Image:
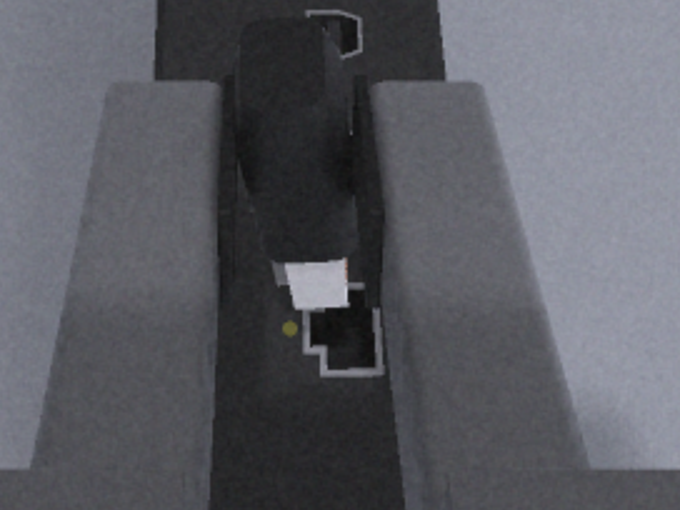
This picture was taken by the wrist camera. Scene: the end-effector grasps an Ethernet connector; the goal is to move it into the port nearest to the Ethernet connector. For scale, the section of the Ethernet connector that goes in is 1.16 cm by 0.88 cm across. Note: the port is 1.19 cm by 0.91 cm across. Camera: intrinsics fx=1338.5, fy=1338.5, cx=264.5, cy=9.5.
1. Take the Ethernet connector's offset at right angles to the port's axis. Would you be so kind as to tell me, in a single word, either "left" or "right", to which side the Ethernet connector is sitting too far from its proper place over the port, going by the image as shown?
left
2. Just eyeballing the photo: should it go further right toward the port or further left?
It should go further right.
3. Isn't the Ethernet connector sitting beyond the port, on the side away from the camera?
No
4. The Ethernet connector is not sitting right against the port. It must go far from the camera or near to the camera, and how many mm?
Far from the camera, by 1.4 mm.
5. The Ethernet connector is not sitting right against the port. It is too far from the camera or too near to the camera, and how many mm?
Too near to the camera, by 1.4 mm.
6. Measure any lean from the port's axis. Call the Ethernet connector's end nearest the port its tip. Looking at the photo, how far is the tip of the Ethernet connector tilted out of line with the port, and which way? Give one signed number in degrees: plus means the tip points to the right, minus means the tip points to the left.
7°
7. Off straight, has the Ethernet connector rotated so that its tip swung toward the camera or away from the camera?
Toward the camera
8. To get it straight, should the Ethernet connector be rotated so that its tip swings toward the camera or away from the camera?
Away from the camera
